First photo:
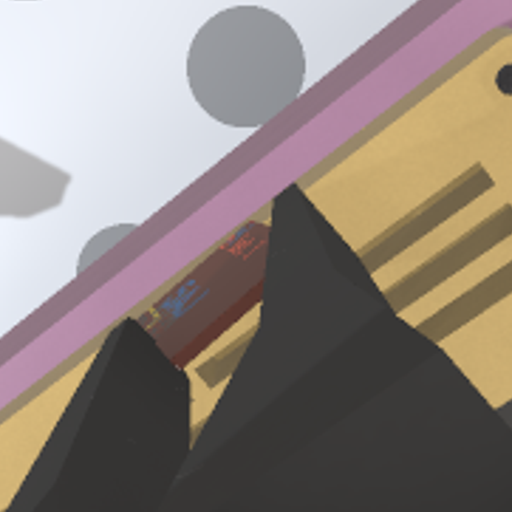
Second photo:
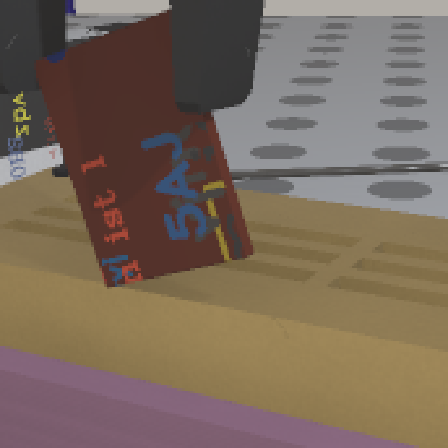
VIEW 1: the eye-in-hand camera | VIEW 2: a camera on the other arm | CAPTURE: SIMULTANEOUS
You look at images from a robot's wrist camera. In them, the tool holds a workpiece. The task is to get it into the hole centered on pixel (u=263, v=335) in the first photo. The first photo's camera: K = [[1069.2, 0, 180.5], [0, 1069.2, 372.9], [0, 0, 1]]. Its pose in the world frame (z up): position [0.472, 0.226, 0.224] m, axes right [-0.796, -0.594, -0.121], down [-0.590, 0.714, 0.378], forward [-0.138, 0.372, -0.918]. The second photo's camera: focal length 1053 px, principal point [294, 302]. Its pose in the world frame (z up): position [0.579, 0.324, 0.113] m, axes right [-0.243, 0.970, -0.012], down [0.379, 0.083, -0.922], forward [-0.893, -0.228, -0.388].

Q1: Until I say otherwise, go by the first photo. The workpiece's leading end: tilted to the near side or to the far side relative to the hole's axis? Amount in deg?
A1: Far side, 14 degrees

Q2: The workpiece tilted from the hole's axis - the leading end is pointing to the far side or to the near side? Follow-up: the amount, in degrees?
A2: Far side, 14 degrees

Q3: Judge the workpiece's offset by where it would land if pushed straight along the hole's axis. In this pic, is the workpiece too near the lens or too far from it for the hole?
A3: Too near

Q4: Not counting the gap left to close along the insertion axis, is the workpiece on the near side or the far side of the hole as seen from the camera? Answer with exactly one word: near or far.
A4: near

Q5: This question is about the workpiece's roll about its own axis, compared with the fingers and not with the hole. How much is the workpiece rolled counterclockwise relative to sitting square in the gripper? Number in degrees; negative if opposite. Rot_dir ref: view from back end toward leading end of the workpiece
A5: -2

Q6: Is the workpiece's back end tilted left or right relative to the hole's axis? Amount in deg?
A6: Right, 15 degrees

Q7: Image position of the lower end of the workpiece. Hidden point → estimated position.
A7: [196, 274]

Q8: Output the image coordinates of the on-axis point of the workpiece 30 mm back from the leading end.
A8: [240, 303]

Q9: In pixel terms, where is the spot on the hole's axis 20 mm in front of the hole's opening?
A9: [257, 381]

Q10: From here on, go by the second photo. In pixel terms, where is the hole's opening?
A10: [231, 262]

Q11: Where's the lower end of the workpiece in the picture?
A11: [177, 271]

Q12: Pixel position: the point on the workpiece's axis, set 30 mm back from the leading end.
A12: [107, 51]

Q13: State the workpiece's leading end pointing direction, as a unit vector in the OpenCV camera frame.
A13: [0.28, 0.94, 0.17]

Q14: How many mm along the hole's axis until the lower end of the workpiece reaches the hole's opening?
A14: 4 mm

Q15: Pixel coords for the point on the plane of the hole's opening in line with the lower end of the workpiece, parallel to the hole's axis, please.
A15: [179, 300]

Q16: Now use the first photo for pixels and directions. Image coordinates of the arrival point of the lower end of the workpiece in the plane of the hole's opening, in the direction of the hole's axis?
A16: [199, 267]

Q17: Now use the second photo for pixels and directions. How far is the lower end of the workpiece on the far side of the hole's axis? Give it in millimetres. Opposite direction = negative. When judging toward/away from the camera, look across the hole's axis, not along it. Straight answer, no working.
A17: -14

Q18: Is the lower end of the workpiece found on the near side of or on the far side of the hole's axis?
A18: Near side

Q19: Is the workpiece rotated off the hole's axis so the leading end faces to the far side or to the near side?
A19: Near side

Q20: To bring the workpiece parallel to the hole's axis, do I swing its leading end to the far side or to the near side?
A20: Far side
